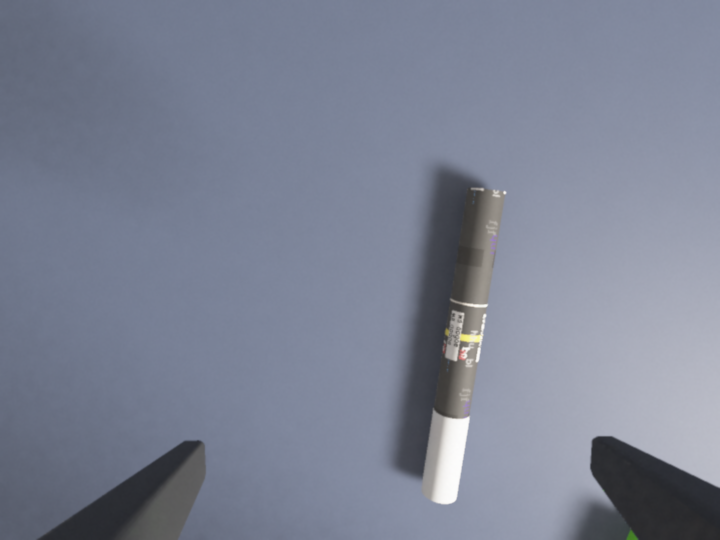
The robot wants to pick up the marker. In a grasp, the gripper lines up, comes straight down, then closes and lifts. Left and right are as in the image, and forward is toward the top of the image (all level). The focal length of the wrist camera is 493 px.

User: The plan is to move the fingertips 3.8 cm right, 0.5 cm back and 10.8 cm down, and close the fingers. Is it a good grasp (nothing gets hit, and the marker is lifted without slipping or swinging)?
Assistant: Yes.
